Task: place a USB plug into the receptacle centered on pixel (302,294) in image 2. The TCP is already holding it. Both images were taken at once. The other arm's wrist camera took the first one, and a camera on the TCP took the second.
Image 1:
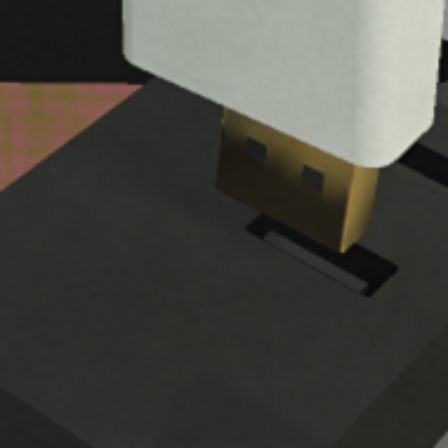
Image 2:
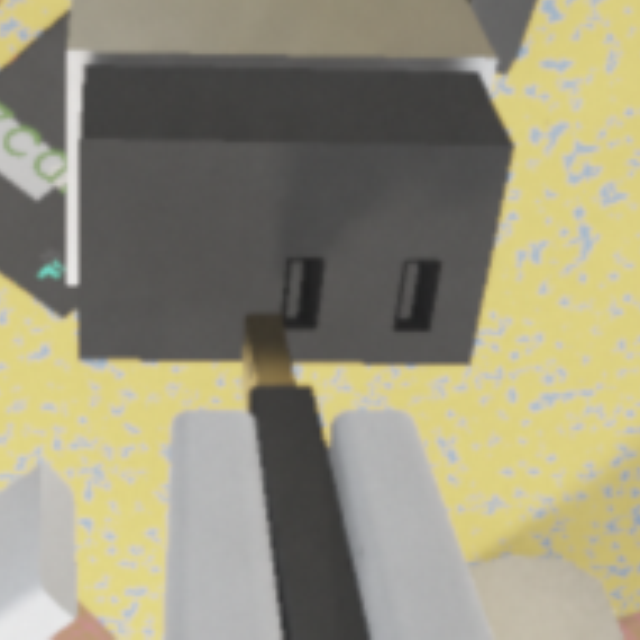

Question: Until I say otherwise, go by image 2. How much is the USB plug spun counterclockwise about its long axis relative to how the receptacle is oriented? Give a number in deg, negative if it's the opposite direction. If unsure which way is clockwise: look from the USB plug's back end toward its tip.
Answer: +1
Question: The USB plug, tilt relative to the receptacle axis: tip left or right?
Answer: Left
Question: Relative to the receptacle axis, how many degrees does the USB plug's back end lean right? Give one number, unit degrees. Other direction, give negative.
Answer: +2
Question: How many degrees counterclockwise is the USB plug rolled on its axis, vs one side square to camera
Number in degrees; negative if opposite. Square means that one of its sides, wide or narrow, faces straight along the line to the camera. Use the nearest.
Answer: -10
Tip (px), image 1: (291, 209)
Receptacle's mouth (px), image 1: (321, 248)
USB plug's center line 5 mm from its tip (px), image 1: (298, 158)
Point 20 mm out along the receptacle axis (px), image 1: (347, 53)
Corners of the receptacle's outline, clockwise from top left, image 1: (242, 229), (276, 199), (401, 267), (368, 299)
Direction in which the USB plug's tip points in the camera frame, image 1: [-0.07, 0.89, 0.44]
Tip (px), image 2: (260, 348)
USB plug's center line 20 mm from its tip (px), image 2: (288, 500)
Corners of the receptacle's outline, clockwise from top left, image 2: (286, 257), (325, 258), (317, 330), (279, 329)
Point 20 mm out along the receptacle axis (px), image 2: (327, 431)
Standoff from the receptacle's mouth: 8.4 mm
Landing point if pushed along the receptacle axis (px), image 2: (253, 295)
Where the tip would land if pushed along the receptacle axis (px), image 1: (281, 289)
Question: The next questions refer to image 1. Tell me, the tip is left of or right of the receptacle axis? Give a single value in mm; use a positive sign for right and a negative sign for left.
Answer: -2.8
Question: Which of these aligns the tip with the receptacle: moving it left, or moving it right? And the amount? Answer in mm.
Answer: 2.8 mm right
